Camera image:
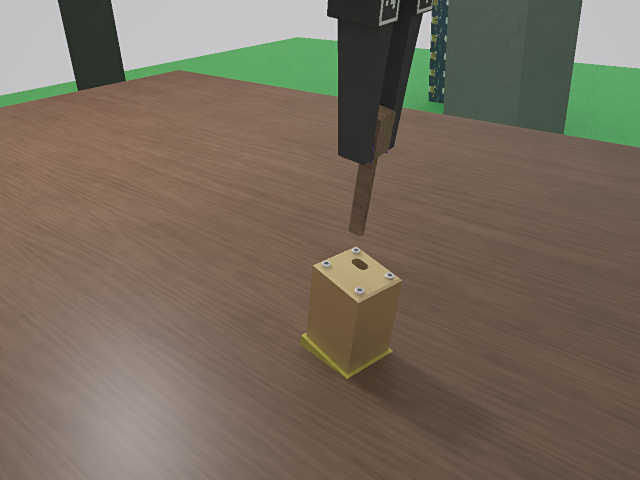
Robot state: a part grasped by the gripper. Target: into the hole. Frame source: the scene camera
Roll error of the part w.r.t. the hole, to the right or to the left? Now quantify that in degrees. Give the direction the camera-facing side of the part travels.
14° right
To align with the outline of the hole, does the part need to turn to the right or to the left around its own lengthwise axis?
Left
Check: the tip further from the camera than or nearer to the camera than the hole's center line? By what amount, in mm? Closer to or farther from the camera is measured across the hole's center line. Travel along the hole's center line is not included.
1.8 mm further
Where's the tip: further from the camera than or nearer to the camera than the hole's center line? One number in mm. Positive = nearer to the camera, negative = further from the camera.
-1.8
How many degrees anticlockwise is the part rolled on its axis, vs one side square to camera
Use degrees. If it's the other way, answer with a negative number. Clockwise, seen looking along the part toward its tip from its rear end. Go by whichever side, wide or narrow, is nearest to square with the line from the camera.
-28
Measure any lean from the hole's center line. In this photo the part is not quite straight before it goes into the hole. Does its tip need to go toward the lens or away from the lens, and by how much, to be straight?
Toward the lens, 3°
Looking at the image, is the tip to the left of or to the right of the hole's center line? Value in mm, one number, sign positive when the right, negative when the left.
-5.0
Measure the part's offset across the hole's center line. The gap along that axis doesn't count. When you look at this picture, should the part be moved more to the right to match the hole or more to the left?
right
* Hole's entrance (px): [359, 264]
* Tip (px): [356, 231]
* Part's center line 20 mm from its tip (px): [360, 203]
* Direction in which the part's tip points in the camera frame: [-0.10, 0.78, 0.61]
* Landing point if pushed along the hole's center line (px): [351, 261]
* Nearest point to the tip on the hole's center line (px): [364, 234]
